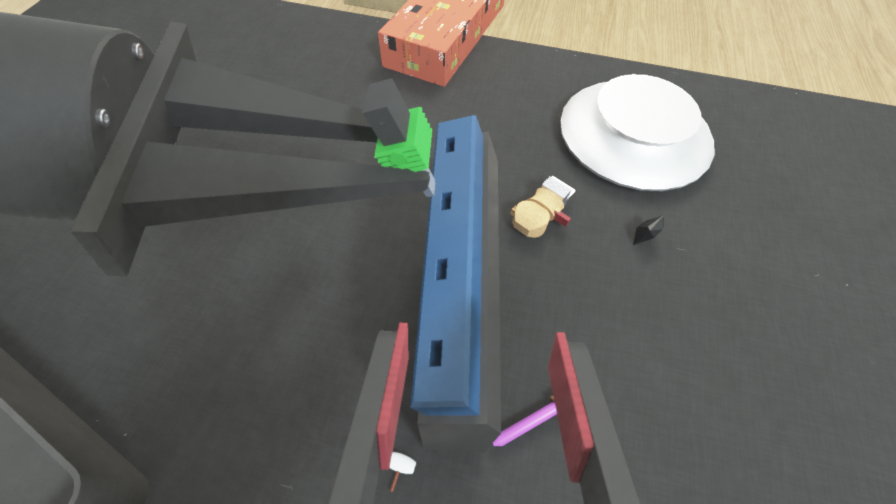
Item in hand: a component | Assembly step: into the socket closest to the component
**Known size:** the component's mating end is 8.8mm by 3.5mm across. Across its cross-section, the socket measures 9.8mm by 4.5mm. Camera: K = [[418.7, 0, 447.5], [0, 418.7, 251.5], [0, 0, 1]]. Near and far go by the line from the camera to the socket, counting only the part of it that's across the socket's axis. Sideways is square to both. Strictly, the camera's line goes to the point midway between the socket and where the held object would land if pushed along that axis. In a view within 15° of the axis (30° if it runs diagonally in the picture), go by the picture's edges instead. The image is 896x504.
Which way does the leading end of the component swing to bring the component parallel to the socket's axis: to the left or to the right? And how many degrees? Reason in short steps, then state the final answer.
Leading end at (431, 190)
50 mm back along its center line: (380, 101)
If it were straight, that would be at (382, 100)
The difference has a component of 1.6 px to the left
At about 2.88 px/mm, that's 1.6 / 2.88 = 0.6 mm
Its back end leans asin(0.6 / 50) = 1° that way, so its leading end points to the right
=> 1 deg left
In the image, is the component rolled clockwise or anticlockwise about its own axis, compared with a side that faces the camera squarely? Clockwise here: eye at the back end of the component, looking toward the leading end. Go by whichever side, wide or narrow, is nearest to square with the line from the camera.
Clockwise
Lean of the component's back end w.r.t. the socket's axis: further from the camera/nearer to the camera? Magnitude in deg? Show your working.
If it were straight, the component would be seen about 45° from end-on
It's seen about 45° from end-on
Its back end leans 45 - 45 = 0°
=> 0 deg
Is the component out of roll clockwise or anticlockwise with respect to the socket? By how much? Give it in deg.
0 deg
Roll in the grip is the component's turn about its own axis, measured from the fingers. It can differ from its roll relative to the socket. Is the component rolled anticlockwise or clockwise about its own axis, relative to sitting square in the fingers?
Clockwise
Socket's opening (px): (445, 200)
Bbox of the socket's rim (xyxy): [440, 191, 451, 210]
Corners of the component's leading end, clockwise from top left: (429, 184), (435, 183), (434, 195), (428, 197)
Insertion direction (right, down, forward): [0.31, 0.50, 0.81]
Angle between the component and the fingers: 58 deg
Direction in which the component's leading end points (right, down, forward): [0.32, 0.50, 0.80]
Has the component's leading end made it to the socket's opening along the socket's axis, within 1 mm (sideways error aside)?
No
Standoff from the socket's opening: 9.5 mm
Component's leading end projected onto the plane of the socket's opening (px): (438, 203)
